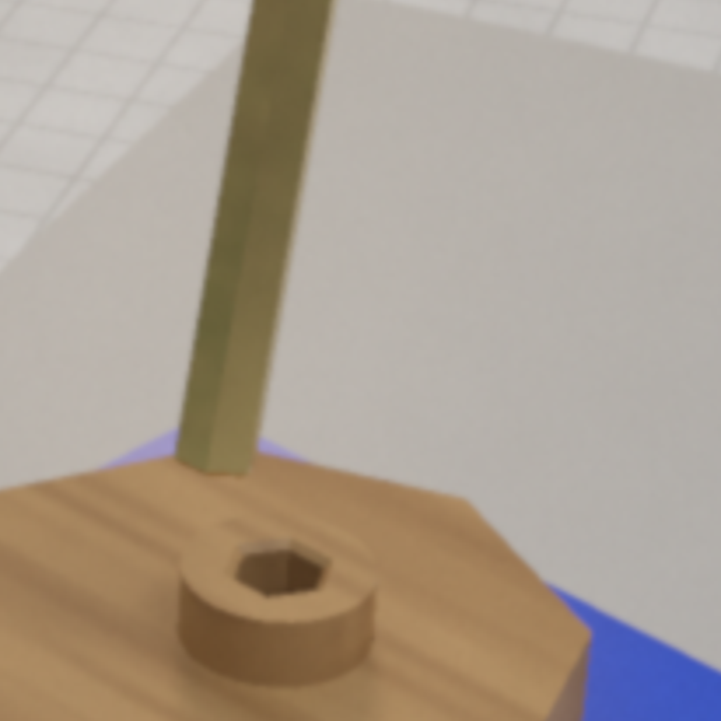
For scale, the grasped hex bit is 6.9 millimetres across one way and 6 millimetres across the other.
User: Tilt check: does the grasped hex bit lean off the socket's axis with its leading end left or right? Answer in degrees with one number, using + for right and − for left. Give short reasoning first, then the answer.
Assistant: Leading end at (213, 464)
30 mm back along its center line: (278, 94)
If it were straight, that would be at (230, 120)
The difference has a component of 46.4 px right
At about 13.37 px/mm, that's 46.4 / 13.37 = 3.5 mm
Its back end leans asin(3.5 / 30) = 7° that way, so its leading end points left
So: -7
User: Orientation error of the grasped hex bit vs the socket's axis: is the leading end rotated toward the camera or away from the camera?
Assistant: toward
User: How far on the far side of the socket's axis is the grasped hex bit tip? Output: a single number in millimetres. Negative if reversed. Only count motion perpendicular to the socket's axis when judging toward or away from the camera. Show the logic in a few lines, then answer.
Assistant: Leading end at (213, 464), socket at (279, 567)
Gap along the axis ≈ 12.4 mm
Pushed straight in, it lands at (207, 597)
Its miss has a component of 34.7 px toward the camera
Scale that way ≈ 6.88 px/mm
Offset = 34.7 / 6.88 = 5.0 mm
So: -5.0
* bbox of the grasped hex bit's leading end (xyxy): [179, 452, 248, 477]
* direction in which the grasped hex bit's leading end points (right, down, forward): [-0.14, 0.95, 0.28]
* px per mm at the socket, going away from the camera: 6.8
